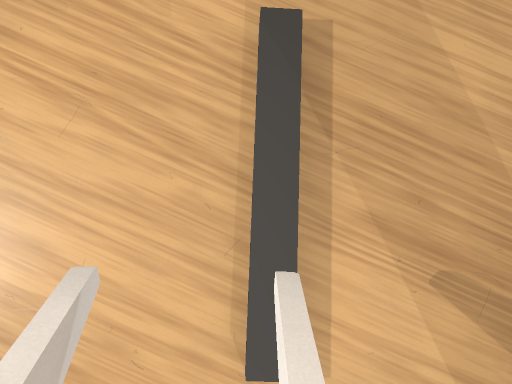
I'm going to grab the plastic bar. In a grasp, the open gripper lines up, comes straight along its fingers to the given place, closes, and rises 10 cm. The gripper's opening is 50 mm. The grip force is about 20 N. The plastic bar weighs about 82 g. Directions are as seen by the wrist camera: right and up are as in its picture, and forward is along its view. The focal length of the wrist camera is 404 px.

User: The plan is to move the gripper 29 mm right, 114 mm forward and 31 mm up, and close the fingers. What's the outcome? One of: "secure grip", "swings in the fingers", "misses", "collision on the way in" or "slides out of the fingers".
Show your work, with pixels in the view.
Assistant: Open fingertips: (229, 179) and (316, 182)
Their height above the table: 8 mm
Way in: clear.
The fingers overlap it by 15 mm from their tips.
Width at the pads: 24 mm
Once gripped, the pads press on it head-on.
Weight: about 82 g
Center of mass: (275, 183)
The pads can hold that.
Answer: secure grip

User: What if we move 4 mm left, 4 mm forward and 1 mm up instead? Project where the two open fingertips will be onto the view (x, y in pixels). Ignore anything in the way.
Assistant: (88, 266) and (259, 270)

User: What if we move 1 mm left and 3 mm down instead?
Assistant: (94, 283) and (270, 287)

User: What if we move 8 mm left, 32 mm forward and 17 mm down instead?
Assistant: (111, 304) and (249, 307)

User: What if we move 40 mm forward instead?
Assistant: (139, 252) and (269, 256)
